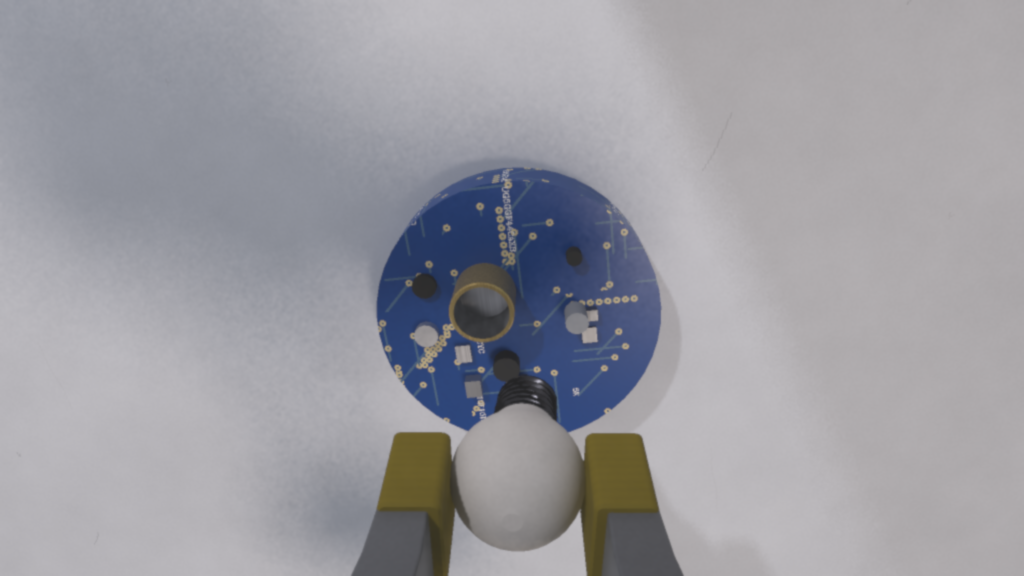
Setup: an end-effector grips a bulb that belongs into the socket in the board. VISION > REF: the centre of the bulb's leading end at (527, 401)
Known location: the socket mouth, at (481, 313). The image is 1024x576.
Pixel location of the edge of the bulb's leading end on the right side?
(556, 404)
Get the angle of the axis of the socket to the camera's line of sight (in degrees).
25°
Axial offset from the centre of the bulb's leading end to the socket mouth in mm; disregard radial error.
27.9 mm
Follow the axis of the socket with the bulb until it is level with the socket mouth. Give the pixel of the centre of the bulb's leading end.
(528, 345)
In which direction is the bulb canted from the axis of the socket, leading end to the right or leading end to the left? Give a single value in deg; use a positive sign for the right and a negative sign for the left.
3
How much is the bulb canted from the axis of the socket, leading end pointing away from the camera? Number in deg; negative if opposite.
3
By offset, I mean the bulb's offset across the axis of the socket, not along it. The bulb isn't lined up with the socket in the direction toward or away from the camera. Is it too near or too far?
Too far
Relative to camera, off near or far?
Far
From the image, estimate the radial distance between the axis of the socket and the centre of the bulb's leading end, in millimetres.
15.2 mm
